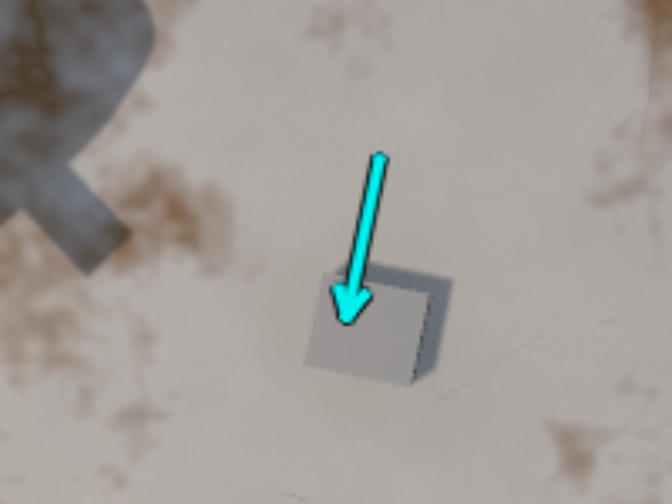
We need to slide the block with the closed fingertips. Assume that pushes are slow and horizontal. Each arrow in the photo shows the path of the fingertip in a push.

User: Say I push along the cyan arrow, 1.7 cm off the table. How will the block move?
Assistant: It slides, and turns counterclockwise by about 25° (seen from above).

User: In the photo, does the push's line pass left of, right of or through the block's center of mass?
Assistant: Left of it

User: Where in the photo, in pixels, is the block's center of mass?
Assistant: (369, 329)

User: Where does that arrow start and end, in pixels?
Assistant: From (379, 158) to (346, 317)
